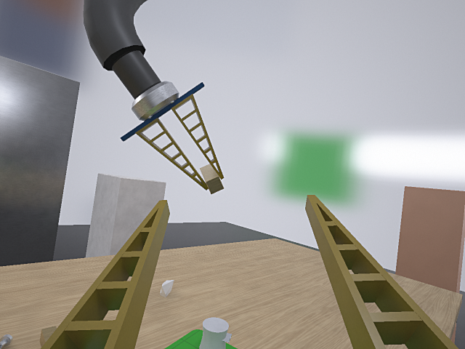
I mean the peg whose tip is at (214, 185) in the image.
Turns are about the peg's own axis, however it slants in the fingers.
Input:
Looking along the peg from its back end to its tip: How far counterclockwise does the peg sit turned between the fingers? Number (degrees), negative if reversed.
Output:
+11
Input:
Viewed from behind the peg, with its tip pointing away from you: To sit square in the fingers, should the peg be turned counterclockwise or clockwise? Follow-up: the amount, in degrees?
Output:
Clockwise, 11 deg
